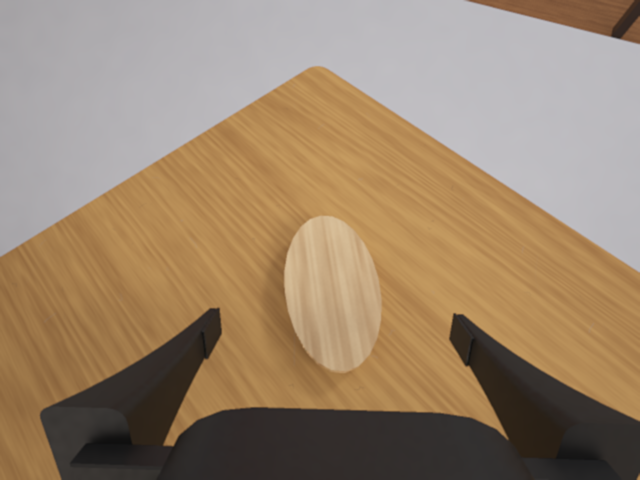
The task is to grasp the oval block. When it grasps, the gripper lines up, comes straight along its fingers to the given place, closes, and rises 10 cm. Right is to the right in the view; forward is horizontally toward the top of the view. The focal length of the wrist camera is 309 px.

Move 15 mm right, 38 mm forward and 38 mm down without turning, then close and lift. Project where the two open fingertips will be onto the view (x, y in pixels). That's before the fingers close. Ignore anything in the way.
(272, 272) and (440, 275)

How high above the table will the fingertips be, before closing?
13 mm

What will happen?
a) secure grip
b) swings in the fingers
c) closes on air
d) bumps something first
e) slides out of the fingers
a

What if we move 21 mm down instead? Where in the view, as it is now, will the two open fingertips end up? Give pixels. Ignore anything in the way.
(233, 329) and (435, 334)

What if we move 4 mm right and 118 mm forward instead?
(254, 128) and (420, 130)

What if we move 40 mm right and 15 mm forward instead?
(310, 288) and (530, 293)

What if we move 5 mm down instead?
(224, 322) and (446, 328)
